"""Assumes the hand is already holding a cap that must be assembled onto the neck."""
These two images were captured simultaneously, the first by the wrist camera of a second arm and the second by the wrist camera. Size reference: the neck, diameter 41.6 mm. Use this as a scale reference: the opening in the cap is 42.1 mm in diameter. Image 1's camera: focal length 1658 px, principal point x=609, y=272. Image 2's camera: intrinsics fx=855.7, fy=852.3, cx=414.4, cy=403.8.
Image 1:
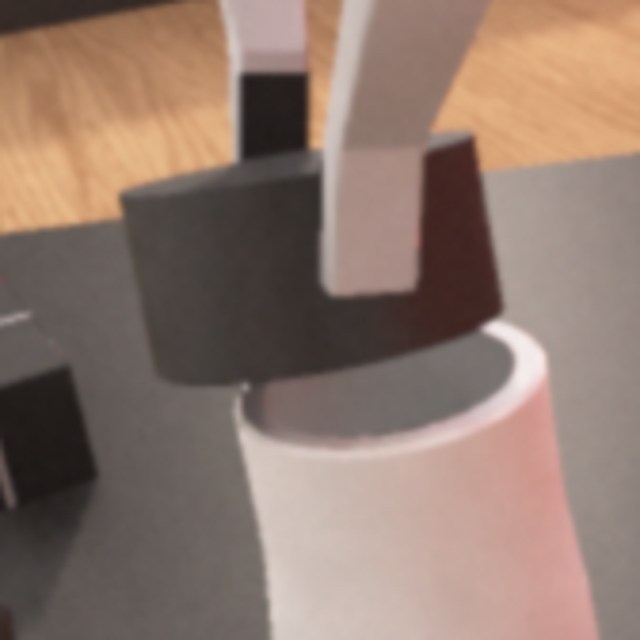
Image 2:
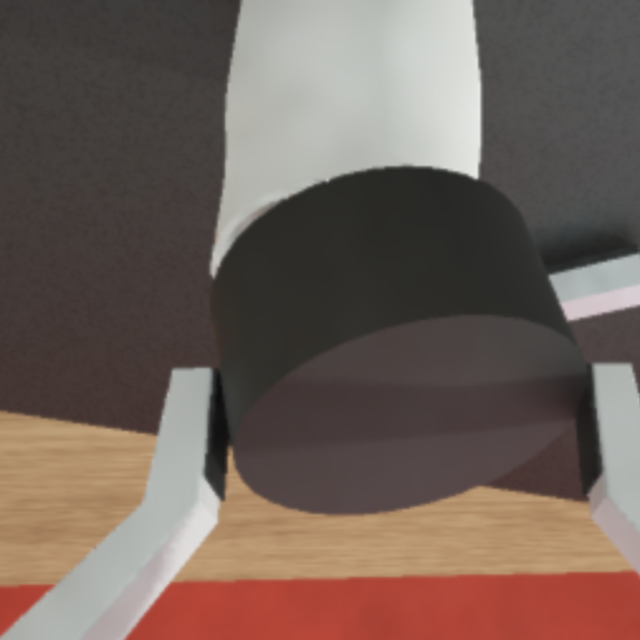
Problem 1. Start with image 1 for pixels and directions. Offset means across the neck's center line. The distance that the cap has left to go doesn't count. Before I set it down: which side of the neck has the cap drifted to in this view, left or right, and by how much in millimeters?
Left, 6.5 millimeters
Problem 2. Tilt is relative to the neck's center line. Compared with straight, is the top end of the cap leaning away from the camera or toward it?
Away
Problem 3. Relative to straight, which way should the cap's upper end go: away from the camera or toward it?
Its upper end should go toward the camera.
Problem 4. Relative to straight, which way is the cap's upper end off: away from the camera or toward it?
Its upper end is off away from the camera.
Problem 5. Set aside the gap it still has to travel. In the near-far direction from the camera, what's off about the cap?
It's too far from the camera.
